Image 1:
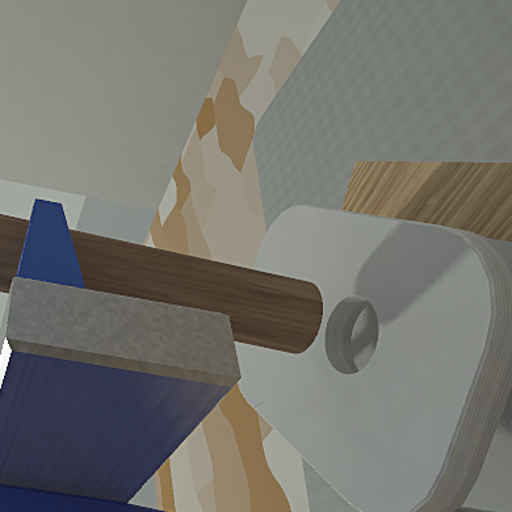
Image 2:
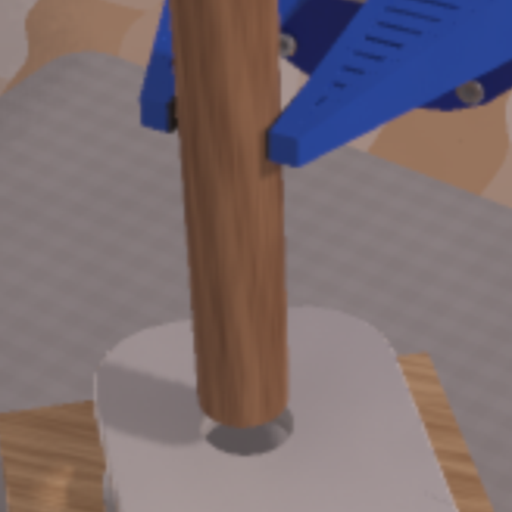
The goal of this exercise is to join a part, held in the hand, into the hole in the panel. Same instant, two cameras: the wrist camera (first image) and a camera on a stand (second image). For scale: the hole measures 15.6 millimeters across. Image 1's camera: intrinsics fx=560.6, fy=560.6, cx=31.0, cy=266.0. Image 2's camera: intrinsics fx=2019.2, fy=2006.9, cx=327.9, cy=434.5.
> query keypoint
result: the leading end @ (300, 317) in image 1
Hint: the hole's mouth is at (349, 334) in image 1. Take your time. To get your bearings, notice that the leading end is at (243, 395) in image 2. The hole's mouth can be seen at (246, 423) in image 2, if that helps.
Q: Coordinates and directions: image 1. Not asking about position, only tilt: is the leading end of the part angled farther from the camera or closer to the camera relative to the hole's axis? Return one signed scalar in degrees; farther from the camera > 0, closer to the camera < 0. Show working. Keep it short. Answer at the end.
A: If it were straight, the part would be seen about 59° from end-on
It's seen about 60° from end-on
Its back end leans 60 - 59 = 1° farther from the camera, so its leading end points closer to the camera
Final answer: -1
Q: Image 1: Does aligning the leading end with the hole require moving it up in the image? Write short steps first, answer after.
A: Leading end at (300, 317), hole at (349, 334)
Gap along the axis ≈ 9.0 mm
Pushed straight in, it lands at (342, 325)
Its miss has a component of 7.8 px up in the image
Scale that way ≈ 5.03 px/mm
Offset = 7.8 / 5.03 = 1.6 mm
Final answer: No
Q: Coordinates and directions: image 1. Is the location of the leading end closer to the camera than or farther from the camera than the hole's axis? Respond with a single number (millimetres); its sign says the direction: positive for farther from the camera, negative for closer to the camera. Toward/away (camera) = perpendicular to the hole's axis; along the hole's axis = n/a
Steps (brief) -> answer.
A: Image 1: leading end at (300, 317), hole at (349, 334)
Image 2: leading end at (243, 395), hole at (246, 423)
Let g be the gap along the axis, d the offset away from image 1's camera, and s the offset downward in image 1
s ≈ -1.6 mm
In image 1 it looks 9.0 mm out along the axis: 0.82 g + 0.57 d = 9.0
In image 2 it looks 4.5 mm out along the axis: 0.74 g - 0.63 d + 0.25 s = 4.5
Solving: g = 9.0 mm, d = 2.8 mm
Final answer: +2.8
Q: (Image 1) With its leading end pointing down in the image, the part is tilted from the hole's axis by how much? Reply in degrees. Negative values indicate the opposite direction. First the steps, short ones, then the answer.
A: Leading end at (300, 317)
50 mm back along its center line: (57, 265)
If it were straight, that would be at (56, 272)
The difference has a component of 7.8 px up in the image
At about 5.17 px/mm, that's 7.8 / 5.17 = 1.5 mm
Its back end leans asin(1.5 / 50) = 2° that way, so its leading end points down in the image
Final answer: +2
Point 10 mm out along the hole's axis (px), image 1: (302, 325)
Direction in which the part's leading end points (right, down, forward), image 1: [0.98, 0.21, 0.06]
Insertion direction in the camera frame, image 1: [0.98, 0.18, 0.09]
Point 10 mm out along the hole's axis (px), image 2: (245, 378)
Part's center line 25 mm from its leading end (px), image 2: (237, 277)
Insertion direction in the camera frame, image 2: [-0.01, 0.73, 0.68]
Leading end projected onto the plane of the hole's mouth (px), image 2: (244, 436)
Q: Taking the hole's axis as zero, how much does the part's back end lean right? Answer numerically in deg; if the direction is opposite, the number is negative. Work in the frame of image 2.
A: -1
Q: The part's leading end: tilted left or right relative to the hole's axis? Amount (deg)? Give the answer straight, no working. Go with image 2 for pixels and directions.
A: 1 deg right
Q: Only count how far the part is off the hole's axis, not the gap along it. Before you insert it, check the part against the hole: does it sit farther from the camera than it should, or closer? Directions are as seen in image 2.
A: Closer
